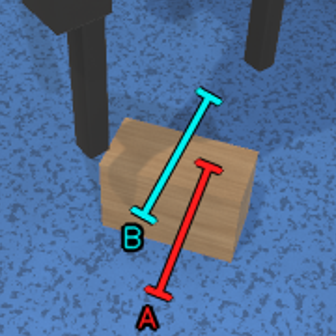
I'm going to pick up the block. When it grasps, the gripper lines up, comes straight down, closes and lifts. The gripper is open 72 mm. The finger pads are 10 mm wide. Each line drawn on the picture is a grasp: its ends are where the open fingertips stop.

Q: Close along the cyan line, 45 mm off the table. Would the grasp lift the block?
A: No
